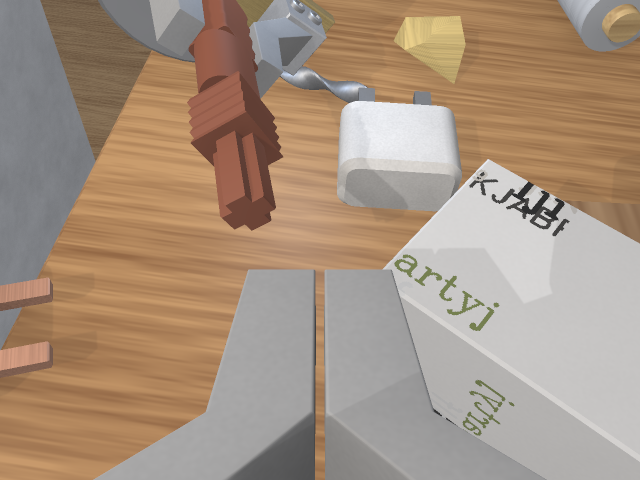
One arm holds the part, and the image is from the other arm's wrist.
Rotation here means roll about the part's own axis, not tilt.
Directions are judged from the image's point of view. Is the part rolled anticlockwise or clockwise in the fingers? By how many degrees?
clockwise, 22°
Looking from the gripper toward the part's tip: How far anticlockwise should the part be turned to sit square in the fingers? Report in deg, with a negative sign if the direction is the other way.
-22
